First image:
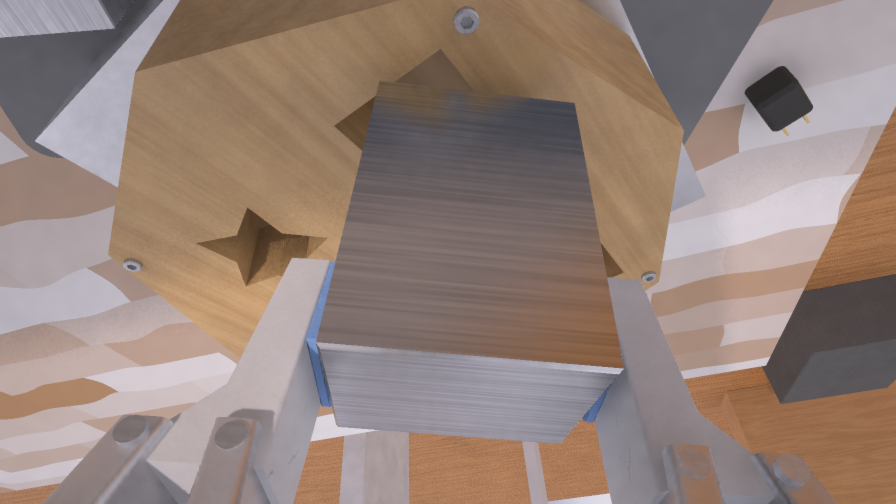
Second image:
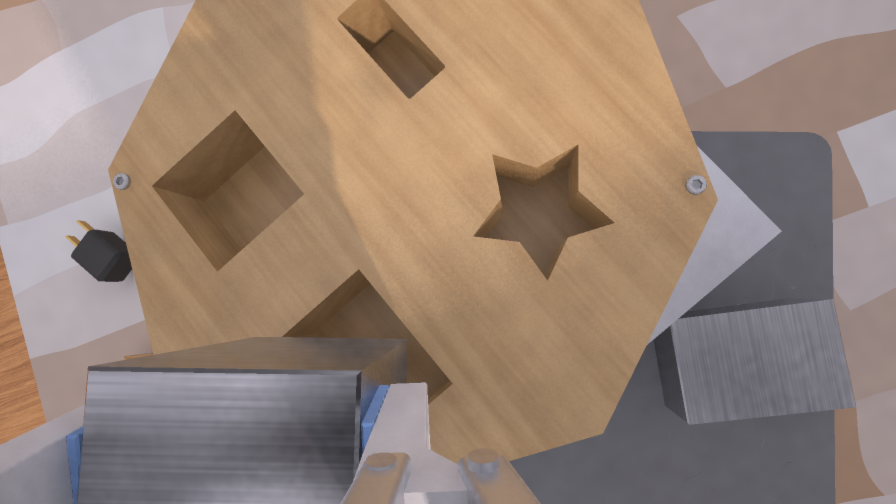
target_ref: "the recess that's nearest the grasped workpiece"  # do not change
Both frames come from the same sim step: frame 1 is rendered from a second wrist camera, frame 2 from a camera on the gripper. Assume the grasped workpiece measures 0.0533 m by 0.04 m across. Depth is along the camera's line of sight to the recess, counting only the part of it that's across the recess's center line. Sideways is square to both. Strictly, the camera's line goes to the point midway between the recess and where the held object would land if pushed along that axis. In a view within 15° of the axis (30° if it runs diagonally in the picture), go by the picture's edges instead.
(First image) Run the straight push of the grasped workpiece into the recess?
No. Tilt the grasped workpiece's rear end 6.1° right, pivoting on its leading end. Roll it 48.7° clockwise, as seen from its rear end. Move the grasped workpiece 9.2 mm left and 8.7 mm farther from the camera. Then slide it straight in.
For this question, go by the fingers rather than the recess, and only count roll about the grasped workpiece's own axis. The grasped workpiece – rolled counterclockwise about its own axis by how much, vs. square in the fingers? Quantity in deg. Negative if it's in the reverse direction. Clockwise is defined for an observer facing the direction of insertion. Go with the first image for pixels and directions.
-3.2
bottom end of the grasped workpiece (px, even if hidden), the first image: (468, 147)
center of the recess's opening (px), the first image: (439, 147)
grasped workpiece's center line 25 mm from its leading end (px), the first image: (466, 207)
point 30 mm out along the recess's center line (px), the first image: (444, 212)
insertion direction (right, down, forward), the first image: [-0.06, -0.77, 0.63]
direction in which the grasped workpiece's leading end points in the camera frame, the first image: [0.04, -0.78, 0.62]
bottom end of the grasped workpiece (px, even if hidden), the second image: (330, 395)
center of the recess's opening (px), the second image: (362, 361)
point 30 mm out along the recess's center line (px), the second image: (333, 374)
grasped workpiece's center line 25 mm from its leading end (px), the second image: (307, 411)
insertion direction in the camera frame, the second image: [0.12, 0.08, 0.99]
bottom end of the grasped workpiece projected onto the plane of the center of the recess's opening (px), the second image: (342, 388)
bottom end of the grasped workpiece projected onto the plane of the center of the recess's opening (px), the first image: (465, 123)
